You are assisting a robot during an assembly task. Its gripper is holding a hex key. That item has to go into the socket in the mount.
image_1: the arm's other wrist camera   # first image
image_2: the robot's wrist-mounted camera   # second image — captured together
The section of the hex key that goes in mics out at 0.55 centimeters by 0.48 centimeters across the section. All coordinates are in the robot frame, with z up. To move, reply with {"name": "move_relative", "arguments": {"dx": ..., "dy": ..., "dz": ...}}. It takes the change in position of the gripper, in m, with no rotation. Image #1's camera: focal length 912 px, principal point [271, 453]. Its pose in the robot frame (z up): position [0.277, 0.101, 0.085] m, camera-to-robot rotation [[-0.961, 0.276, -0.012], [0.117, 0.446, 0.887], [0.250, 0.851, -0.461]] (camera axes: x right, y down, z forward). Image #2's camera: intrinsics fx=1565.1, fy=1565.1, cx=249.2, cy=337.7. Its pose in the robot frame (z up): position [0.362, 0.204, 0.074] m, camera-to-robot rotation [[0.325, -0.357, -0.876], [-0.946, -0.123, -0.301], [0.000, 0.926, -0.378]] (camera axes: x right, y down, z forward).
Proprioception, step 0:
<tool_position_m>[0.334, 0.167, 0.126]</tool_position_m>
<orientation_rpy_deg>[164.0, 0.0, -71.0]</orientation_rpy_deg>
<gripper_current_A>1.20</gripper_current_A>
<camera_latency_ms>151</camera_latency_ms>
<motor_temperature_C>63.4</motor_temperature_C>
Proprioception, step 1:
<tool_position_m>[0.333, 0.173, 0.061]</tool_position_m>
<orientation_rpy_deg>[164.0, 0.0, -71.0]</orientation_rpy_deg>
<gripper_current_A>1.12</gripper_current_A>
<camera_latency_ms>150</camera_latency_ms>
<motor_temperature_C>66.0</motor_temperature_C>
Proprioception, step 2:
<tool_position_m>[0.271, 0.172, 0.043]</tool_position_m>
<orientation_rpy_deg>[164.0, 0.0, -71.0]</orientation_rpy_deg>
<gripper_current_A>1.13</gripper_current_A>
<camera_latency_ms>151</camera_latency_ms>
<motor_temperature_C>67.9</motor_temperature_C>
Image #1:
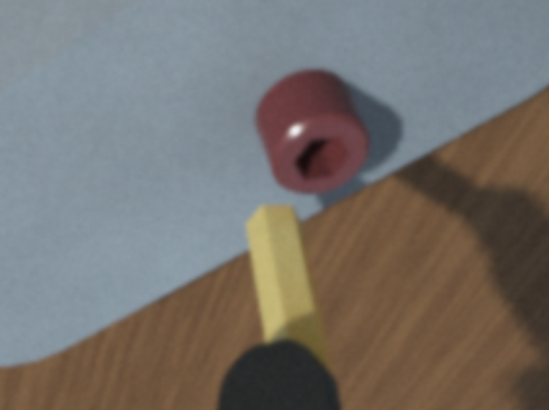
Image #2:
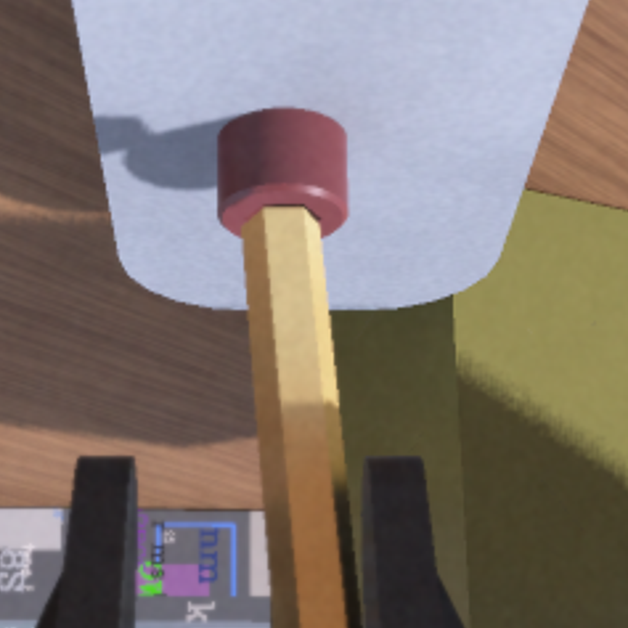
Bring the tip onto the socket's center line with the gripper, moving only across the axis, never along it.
{"name": "move_relative", "arguments": {"dx": -0.006, "dy": -0.002, "dz": 0.000}}

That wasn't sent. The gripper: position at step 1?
[0.333, 0.173, 0.061]

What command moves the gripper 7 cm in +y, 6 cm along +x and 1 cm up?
{"name": "move_relative", "arguments": {"dx": 0.060, "dy": 0.070, "dz": 0.010}}
